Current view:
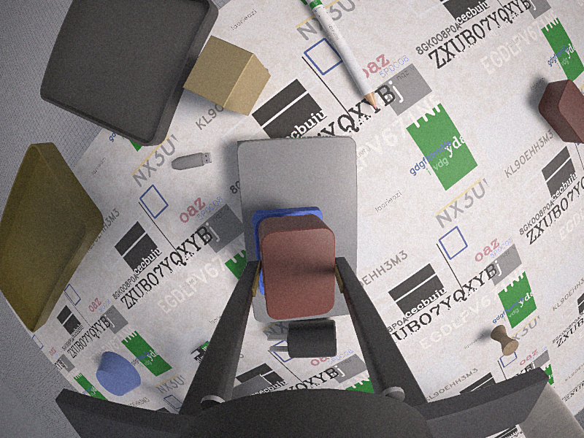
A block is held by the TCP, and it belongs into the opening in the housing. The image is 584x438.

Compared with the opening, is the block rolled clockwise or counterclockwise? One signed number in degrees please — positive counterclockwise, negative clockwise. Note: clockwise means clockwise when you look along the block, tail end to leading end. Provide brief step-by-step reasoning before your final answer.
Across its leading end, its midline runs from (261, 259) to (321, 253)
Matched to the opening, that would run from (262, 260) to (321, 253)
So it's rolled about 1° clockwise
Answer: -1
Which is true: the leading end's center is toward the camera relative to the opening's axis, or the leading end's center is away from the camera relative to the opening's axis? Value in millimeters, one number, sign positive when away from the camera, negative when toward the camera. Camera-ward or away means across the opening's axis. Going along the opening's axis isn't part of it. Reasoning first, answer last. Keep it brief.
Leading end at (292, 256), opening at (289, 254)
Gap along the axis ≈ 23.1 mm
Pushed straight in, it lands at (289, 244)
Its miss has a component of 10.5 px toward the camera
Scale that way ≈ 1.37 px/mm
Offset = 10.5 / 1.37 = 7.7 mm
Answer: -7.7
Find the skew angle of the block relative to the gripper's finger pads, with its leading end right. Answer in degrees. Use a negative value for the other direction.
-8
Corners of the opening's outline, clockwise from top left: (253, 216), (320, 211), (322, 289), (261, 293)
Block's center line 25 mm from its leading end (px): (299, 274)
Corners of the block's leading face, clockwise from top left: (258, 219), (320, 214), (321, 289), (265, 296)
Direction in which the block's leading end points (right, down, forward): [-0.17, -0.23, 0.96]
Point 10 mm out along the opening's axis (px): (290, 260)
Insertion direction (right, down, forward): [-0.08, -0.24, 0.97]
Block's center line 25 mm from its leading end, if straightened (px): (294, 274)
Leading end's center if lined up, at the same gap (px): (292, 268)
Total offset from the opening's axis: 7.8 mm
